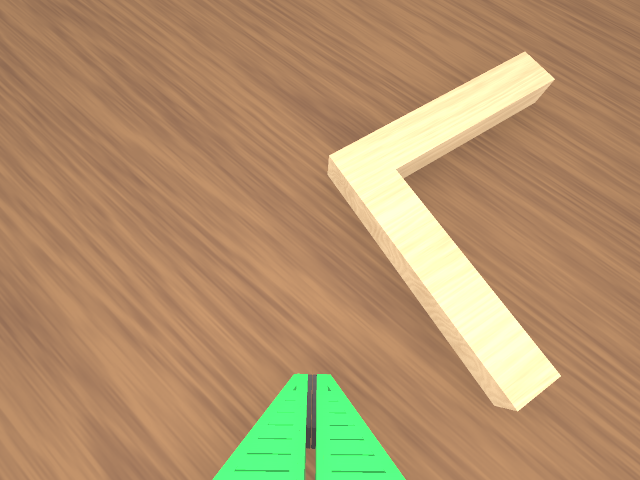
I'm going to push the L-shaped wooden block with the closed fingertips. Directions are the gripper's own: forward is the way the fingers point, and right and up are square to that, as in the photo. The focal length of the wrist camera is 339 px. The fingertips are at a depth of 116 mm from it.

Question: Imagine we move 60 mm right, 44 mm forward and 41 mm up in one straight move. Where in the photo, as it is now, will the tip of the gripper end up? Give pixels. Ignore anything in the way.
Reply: (464, 225)

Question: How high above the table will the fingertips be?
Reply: 13 mm

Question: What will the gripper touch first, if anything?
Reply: The L-shaped wooden block

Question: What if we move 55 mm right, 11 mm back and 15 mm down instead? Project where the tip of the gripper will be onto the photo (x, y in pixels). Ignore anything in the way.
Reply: (472, 444)
